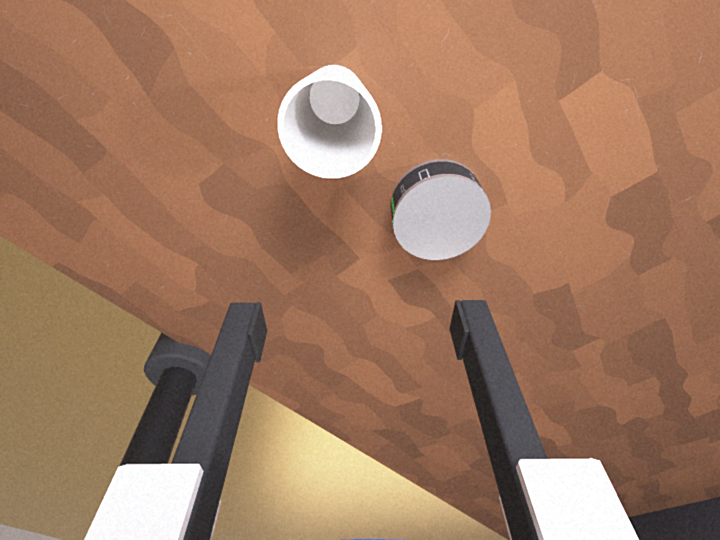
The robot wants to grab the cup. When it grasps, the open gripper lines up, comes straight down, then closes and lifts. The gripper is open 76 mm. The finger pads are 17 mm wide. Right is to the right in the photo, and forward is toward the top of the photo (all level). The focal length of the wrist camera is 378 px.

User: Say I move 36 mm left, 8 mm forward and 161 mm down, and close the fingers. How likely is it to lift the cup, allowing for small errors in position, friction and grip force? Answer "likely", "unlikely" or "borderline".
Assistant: unlikely

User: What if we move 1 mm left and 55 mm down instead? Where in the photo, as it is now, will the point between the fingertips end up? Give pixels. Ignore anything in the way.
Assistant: (356, 239)

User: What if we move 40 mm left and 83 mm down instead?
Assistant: (287, 212)
